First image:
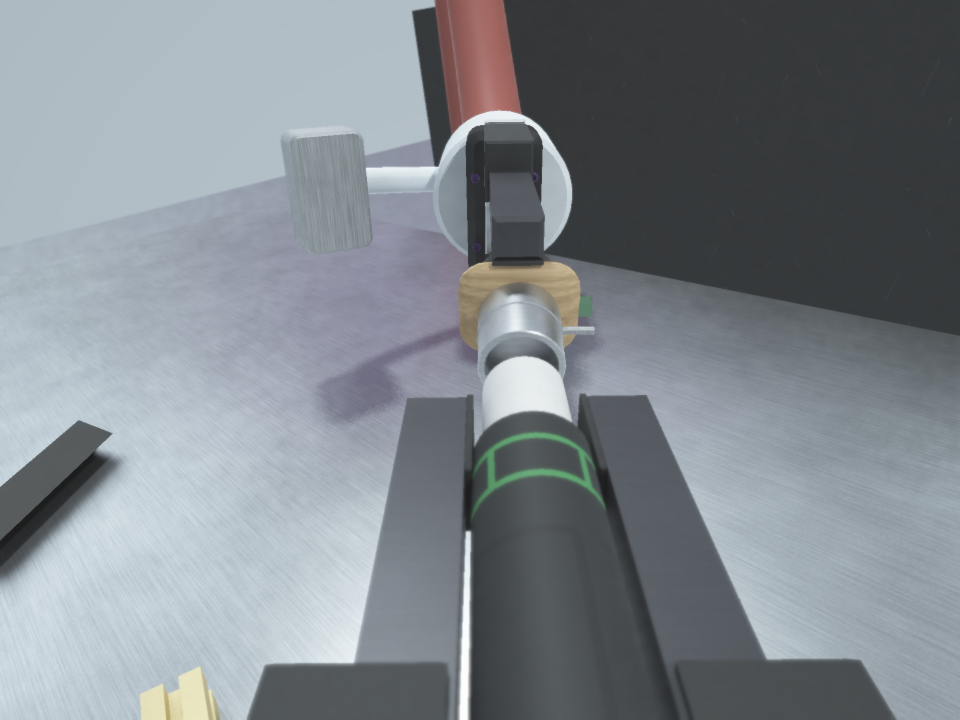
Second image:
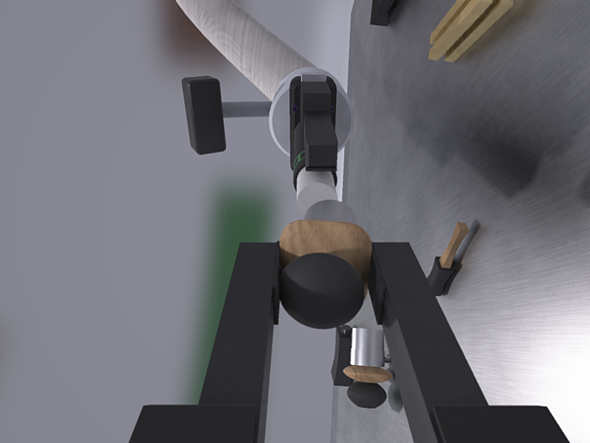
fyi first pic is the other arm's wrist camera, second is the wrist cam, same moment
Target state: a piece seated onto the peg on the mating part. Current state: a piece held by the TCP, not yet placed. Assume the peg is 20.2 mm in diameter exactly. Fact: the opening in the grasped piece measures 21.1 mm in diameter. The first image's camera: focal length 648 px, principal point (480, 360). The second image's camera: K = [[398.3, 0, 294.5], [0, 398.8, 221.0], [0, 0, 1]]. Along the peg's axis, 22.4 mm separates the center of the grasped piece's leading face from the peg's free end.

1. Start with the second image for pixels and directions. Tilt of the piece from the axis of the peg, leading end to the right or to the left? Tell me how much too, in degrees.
8 deg right

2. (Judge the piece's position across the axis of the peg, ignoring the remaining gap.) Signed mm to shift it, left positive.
4.7 mm

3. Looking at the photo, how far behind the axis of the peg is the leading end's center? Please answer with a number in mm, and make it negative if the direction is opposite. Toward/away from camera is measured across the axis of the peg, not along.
1.6

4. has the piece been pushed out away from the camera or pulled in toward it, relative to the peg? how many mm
pushed out away from the camera, 1.6 mm
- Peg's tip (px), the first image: (523, 393)
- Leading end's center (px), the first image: (521, 368)
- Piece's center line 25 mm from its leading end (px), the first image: (519, 321)
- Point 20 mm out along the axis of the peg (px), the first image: (519, 356)
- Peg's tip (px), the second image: (317, 202)
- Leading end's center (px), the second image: (330, 224)
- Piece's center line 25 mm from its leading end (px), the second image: (325, 255)
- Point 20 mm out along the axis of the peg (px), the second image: (319, 220)
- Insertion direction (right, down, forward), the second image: [0.01, -0.46, 0.89]
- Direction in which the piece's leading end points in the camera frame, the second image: [0.15, -0.47, 0.87]
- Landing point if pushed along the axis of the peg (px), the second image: (327, 203)
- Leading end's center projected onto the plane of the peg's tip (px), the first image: (526, 409)
